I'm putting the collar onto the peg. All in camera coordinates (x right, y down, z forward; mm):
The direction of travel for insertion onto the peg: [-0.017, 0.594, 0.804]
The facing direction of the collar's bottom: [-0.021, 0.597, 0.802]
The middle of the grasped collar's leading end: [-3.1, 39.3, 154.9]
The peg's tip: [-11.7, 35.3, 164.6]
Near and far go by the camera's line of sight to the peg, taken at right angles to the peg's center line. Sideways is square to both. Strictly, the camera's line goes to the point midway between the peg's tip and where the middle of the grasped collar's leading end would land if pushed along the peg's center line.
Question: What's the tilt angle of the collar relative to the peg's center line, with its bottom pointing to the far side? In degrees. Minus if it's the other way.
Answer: -0.2

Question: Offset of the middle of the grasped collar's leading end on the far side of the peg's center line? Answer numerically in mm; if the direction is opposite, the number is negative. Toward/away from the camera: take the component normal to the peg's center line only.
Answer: -10

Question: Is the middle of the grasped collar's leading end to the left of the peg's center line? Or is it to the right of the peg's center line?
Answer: right
